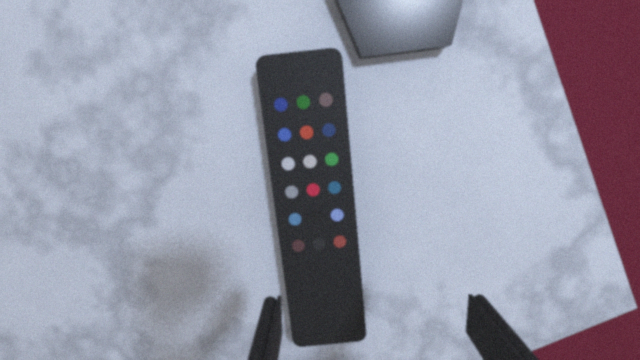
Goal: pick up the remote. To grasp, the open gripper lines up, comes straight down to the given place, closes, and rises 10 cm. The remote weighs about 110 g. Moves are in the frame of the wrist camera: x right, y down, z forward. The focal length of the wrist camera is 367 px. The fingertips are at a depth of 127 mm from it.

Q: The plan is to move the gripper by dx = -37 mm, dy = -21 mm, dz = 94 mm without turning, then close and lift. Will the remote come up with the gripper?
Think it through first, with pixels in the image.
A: Open fingertips: (236, 223) and (343, 222)
Their height above the table: 6 mm
Way in: a finger hits the remote at (345, 239).
Answer: No
